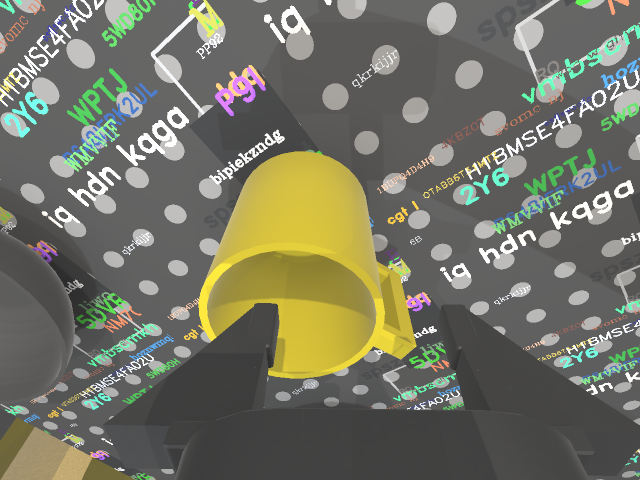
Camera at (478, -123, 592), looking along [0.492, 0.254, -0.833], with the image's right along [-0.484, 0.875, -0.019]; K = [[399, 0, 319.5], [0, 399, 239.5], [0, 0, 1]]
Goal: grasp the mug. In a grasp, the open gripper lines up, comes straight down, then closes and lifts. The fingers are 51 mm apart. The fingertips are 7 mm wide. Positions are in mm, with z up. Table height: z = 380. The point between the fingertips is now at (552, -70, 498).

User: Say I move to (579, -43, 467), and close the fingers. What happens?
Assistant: It's held firmly, and lifts cleanly.
